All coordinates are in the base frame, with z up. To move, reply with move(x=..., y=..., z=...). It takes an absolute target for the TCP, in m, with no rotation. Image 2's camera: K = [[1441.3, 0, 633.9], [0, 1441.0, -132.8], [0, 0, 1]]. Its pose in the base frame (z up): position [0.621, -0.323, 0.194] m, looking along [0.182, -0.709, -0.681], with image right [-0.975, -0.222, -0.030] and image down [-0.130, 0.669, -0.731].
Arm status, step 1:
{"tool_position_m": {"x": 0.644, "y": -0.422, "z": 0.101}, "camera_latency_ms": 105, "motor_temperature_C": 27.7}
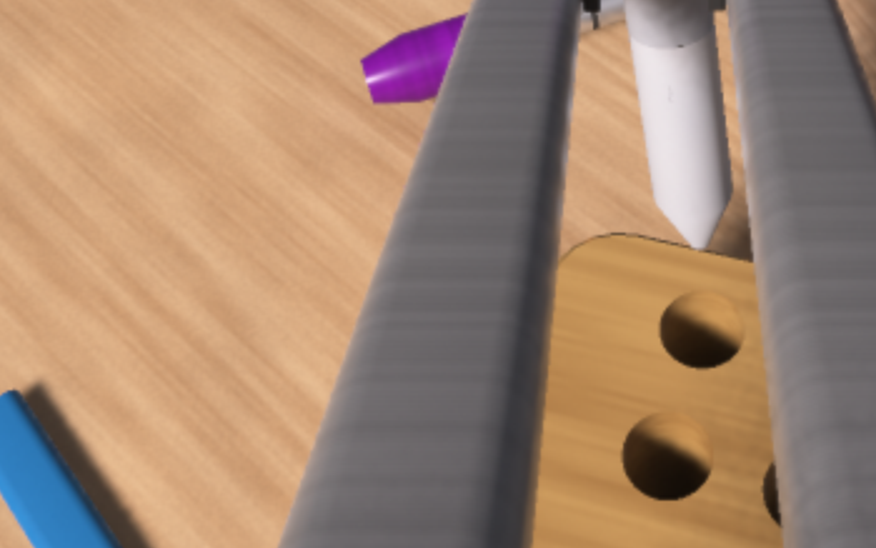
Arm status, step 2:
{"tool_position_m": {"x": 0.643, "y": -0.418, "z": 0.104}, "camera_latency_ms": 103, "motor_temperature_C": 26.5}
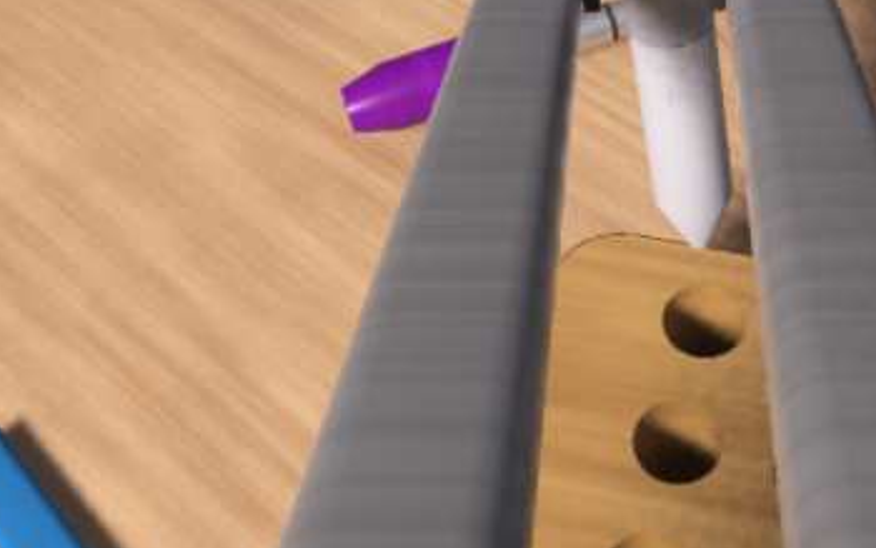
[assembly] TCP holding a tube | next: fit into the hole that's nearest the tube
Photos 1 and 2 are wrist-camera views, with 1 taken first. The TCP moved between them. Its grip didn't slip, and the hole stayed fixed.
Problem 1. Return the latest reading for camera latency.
103 ms

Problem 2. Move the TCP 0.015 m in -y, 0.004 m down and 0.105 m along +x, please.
move(x=0.748, y=-0.433, z=0.100)

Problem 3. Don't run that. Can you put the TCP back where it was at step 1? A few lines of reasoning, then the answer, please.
Now at {"x": 0.643, "y": -0.418, "z": 0.104}
Move by {"x": 0.001, "y": -0.004, "z": -0.003}
x: 0.643 + 0.001 = 0.644
y: -0.418 - 0.004 = -0.422
z: 0.104 - 0.003 = 0.101
Final answer: move(x=0.644, y=-0.422, z=0.101)

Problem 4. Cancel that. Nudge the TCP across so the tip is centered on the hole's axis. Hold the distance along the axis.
move(x=0.642, y=-0.418, z=0.104)
